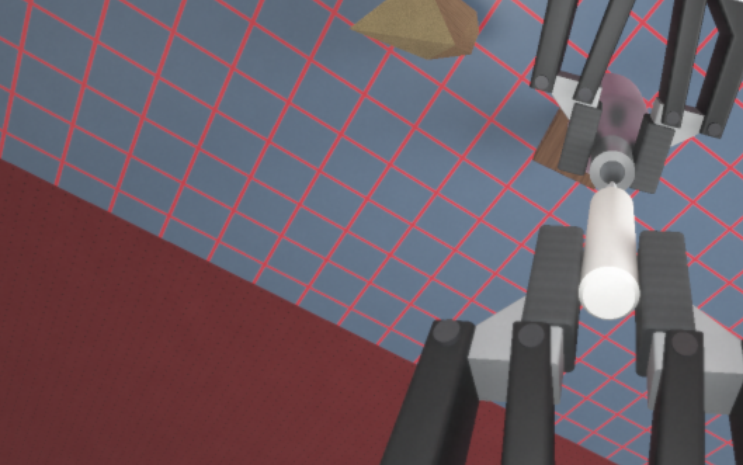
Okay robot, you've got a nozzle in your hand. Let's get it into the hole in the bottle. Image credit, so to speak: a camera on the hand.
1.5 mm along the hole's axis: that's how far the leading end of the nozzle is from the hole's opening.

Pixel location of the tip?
(612, 183)

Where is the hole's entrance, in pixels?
(612, 172)

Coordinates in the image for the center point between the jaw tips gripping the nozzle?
(610, 254)

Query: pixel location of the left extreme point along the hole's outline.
(599, 173)

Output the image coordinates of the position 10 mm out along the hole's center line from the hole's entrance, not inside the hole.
(612, 183)

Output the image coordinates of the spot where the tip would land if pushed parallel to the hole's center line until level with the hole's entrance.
(612, 182)

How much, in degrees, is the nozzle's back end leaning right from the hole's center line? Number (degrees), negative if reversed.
-2

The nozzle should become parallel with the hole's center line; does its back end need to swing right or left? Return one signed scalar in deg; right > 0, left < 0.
+2

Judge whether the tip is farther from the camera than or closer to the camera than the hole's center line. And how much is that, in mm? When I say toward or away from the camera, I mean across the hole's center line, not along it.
3.4 mm farther

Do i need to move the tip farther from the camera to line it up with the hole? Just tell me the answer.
No

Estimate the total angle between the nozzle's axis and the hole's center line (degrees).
2
